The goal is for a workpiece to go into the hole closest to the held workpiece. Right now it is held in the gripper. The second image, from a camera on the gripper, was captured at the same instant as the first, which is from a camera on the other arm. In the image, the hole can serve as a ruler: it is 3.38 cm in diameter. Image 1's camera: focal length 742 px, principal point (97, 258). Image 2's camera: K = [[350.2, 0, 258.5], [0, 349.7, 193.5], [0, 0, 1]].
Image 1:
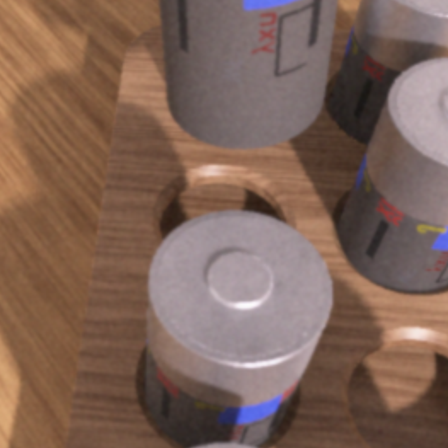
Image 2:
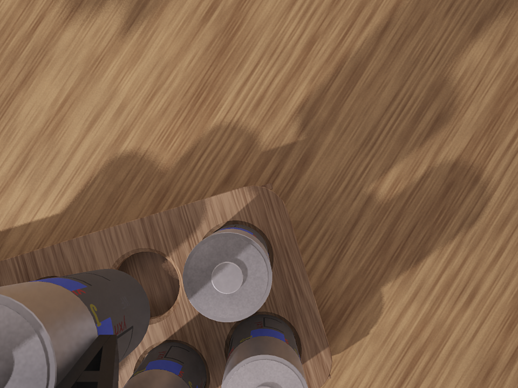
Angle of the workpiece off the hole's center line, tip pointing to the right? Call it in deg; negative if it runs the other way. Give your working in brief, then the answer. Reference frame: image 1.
Tip at (244, 95)
20 mm back along its center line: (246, 16)
If it were straight, that would be at (256, 18)
The difference has a component of 10.8 px to the left
At about 5.25 px/mm, that's 10.8 / 5.25 = 2.1 mm
Its rear end leans asin(2.1 / 20) = 6° that way, so its tip points to the right
Answer: 6
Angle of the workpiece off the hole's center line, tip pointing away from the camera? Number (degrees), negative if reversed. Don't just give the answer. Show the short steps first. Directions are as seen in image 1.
Tip at (244, 95)
20 mm back along its center line: (246, 16)
If it were straight, that would be at (256, 18)
The difference has a component of 1.8 px further from the camera
At about 3.41 px/mm, that's 1.8 / 3.41 = 0.5 mm
Its rear end leans asin(0.5 / 20) = 1° that way, so its tip points nearer to the camera
Answer: -1
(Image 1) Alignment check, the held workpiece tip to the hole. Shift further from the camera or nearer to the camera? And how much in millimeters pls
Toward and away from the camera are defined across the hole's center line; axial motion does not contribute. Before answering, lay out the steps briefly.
Image 1: tip at (244, 95), hole at (223, 219)
Image 2: tip at (105, 314), hole at (144, 286)
Let g be the gap along the axis, d the offset away from image 1's camera, and s the offset to the right in image 1
s ≈ -0.1 mm
In image 1 it looks 27.0 mm out along the axis: 0.6 g + 0.8 d = 27.0
In image 2 it looks 16.2 mm out along the axis: 0.37 g - 0.85 d + 0.38 s = 16.2
Solving: g = 44.6 mm, d = 0.3 mm
Answer: 0.3 mm nearer
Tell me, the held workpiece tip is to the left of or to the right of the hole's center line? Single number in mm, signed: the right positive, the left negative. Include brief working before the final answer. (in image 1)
Tip at (244, 95), hole at (223, 219)
Gap along the axis ≈ 44.7 mm
Pushed straight in, it lands at (223, 218)
Its miss has a component of 0.4 px to the left
Scale that way ≈ 3.82 px/mm
Offset = 0.4 / 3.82 = 0.1 mm
Answer: -0.1
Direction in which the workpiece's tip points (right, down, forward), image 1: [0.14, 0.58, 0.80]
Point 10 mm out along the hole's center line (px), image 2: (137, 291)
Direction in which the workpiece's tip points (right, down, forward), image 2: [-0.01, 0.14, 0.99]
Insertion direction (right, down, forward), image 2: [0.00, 0.03, 1.00]
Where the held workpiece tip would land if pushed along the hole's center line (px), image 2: (144, 286)
